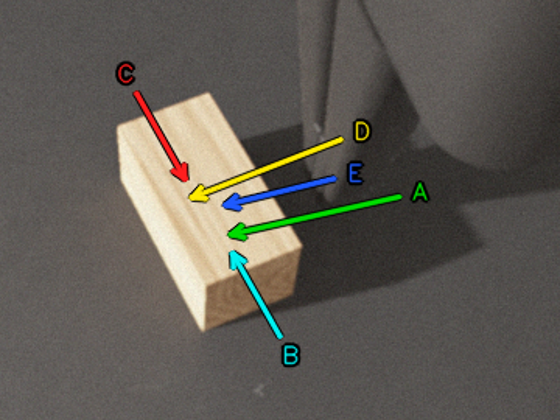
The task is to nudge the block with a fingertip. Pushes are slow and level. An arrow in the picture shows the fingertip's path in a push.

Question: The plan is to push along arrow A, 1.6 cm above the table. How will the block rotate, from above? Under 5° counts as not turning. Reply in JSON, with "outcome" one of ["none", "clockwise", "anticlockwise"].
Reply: {"outcome": "clockwise"}
